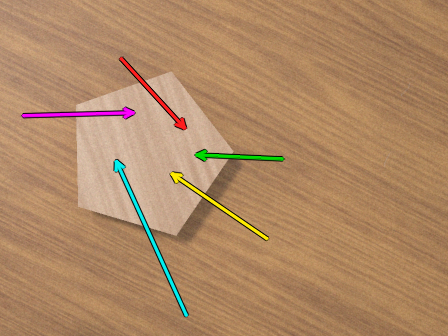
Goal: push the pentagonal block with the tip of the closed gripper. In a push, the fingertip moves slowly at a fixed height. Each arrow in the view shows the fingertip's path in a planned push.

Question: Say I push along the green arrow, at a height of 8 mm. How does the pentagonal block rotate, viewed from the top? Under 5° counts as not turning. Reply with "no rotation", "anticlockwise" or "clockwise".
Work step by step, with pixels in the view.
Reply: The push goes from (282, 158) to (197, 154).
In the view, it goes mostly left.
The center of mass is at (146, 154).
The push's line passes through the center of mass.
Pushing left, through the center of mass, slides it with almost no turn.
Answer: no rotation
